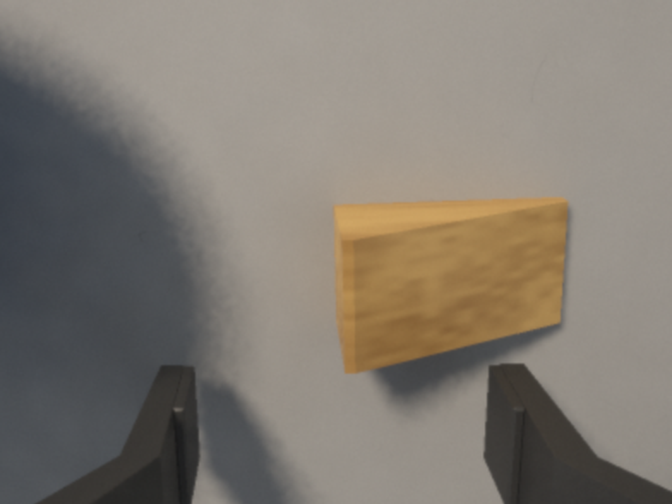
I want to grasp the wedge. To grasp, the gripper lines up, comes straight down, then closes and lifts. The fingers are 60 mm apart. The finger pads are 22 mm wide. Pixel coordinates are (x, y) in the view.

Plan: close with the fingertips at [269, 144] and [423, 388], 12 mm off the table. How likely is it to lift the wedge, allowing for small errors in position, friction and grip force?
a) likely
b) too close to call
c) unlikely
b
